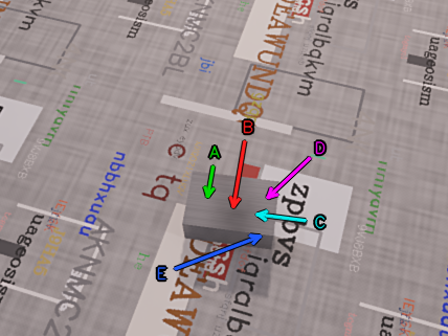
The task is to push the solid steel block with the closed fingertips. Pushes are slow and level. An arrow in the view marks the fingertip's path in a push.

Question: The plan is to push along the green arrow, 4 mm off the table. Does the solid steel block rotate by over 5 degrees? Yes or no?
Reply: Yes
